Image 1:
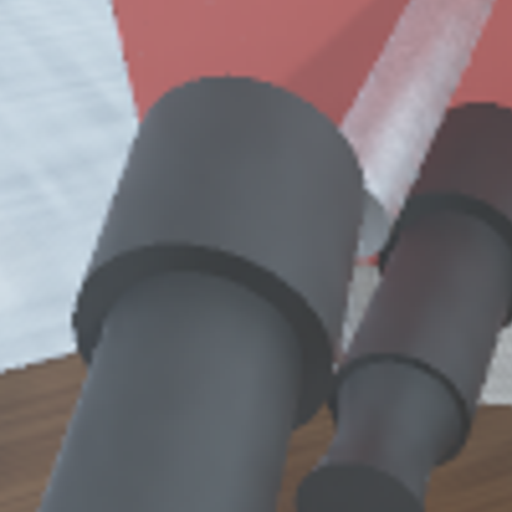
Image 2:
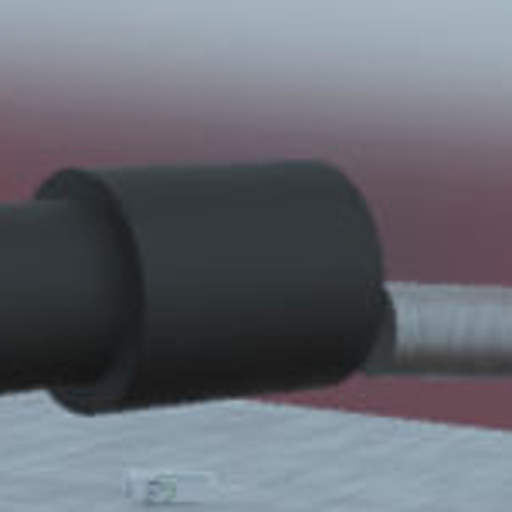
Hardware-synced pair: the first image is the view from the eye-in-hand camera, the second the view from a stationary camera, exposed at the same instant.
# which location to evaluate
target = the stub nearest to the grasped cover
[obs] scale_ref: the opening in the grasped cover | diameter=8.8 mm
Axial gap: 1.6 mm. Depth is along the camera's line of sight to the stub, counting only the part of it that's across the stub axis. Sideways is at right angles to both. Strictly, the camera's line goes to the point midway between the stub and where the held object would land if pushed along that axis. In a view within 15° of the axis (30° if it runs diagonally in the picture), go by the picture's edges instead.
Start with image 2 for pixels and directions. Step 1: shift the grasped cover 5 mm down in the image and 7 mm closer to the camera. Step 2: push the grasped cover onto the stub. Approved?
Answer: No. Swing the grasped cover's back end 6 degrees up in the image and 7 degrees farther from the camera, pivoting on its leading end. Then make that move, and slide it straight on.
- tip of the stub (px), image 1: [344, 219]
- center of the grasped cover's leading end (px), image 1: [252, 179]
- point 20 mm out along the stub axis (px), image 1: [284, 340]
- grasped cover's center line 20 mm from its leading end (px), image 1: [214, 319]
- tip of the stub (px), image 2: [371, 330]
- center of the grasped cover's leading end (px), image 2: [315, 273]
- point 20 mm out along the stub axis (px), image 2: [159, 324]
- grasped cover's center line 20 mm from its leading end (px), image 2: [118, 289]
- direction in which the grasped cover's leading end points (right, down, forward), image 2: [0.76, -0.08, 0.65]
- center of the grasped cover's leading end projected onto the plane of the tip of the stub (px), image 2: [331, 274]
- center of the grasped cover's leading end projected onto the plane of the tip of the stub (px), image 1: [257, 170]
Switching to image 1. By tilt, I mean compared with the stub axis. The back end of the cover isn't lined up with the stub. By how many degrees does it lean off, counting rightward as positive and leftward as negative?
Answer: +9°
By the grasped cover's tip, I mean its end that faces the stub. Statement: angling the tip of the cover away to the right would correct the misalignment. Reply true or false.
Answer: true
